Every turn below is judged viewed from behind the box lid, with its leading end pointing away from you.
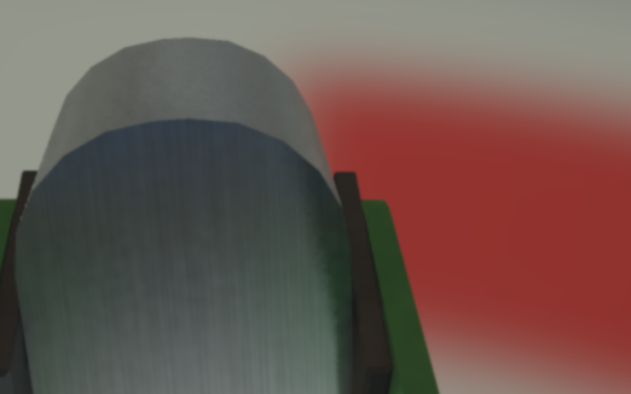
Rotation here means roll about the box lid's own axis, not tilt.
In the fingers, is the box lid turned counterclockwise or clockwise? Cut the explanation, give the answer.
counterclockwise
